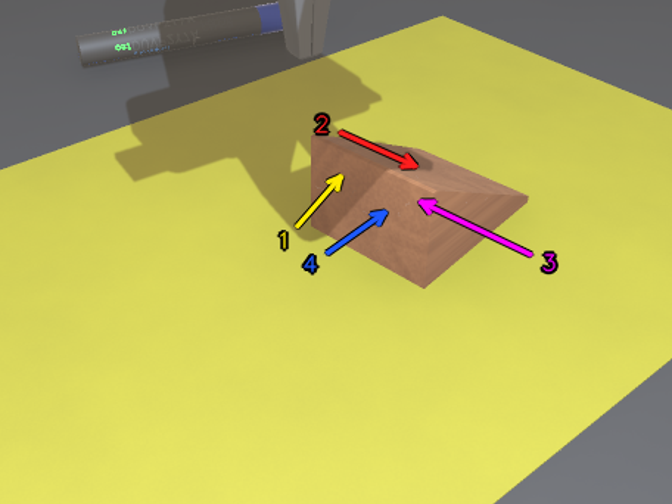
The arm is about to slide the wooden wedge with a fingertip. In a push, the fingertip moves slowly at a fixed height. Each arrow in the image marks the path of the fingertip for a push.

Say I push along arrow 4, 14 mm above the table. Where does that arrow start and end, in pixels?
From (327, 252) to (384, 212)

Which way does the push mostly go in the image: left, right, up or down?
right

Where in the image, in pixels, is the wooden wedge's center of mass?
(408, 195)

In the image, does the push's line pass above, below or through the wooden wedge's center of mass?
Through it

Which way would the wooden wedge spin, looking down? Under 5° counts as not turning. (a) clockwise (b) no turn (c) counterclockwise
b
